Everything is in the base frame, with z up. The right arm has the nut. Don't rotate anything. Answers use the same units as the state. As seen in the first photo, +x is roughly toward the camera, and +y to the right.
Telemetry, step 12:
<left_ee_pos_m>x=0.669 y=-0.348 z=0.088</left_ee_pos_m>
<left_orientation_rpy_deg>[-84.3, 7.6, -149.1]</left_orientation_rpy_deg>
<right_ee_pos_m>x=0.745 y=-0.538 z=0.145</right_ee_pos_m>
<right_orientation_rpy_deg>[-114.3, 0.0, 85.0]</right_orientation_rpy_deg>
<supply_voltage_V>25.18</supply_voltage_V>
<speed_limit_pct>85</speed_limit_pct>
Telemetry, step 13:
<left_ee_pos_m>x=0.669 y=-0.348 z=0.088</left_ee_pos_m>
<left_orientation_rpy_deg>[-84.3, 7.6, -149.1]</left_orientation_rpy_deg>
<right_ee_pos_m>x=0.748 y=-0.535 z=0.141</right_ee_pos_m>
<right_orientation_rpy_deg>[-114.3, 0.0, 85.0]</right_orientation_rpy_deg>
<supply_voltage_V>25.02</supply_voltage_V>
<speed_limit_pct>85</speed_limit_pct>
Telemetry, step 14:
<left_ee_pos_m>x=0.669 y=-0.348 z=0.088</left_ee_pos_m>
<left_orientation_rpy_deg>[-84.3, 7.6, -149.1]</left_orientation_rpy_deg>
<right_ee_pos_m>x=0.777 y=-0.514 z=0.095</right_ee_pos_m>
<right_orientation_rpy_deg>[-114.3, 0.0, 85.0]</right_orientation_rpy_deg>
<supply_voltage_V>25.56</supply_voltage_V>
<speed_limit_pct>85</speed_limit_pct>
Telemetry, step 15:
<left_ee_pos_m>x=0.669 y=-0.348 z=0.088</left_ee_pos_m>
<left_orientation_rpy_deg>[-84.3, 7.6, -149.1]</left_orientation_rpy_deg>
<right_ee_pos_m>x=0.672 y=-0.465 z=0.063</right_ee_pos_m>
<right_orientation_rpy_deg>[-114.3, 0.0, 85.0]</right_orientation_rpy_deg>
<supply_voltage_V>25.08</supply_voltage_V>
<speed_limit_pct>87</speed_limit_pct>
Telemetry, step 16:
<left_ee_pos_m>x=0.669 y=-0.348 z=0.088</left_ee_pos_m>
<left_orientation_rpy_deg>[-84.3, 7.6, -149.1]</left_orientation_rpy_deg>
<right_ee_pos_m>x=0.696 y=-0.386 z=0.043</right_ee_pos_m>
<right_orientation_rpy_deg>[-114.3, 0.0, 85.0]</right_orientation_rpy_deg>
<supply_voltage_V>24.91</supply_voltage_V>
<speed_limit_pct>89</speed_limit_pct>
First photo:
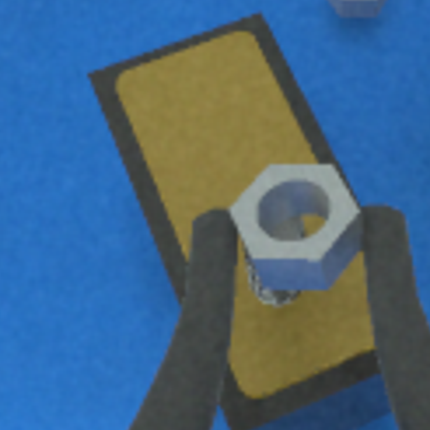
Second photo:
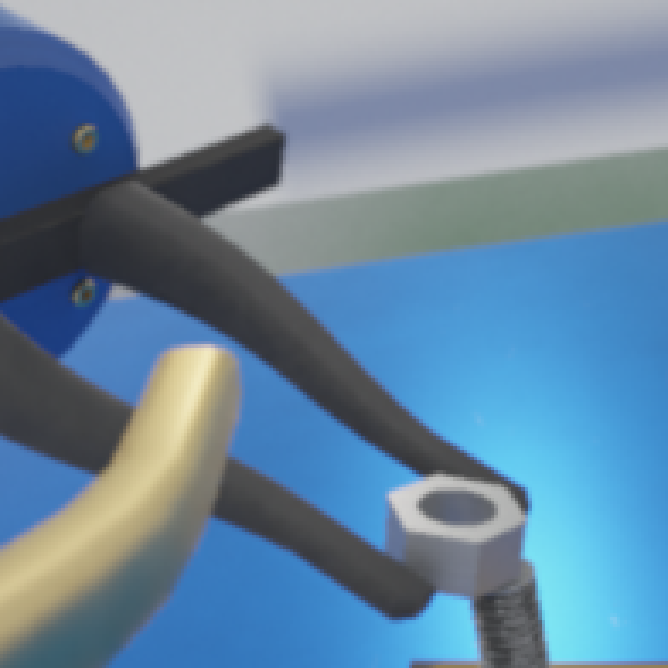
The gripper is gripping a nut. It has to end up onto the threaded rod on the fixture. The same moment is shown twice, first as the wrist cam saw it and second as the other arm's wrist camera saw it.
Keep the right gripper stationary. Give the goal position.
x=0.696 y=-0.386 z=0.043
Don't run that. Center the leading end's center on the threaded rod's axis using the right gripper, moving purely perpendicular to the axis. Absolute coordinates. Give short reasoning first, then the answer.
Now at x=0.696 y=-0.386 z=0.043
Move by x=-0.005 y=-0.004 z=0.000
x: 0.696 - 0.005 = 0.691
y: -0.386 - 0.004 = -0.390
z: 0.043 + 0.000 = 0.043
So: x=0.691 y=-0.390 z=0.043
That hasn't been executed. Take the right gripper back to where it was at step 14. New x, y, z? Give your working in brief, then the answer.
Now at x=0.696 y=-0.386 z=0.043
Move by x=0.081 y=-0.128 z=0.052
x: 0.696 + 0.081 = 0.777
y: -0.386 - 0.128 = -0.514
z: 0.043 + 0.052 = 0.095
So: x=0.777 y=-0.514 z=0.095
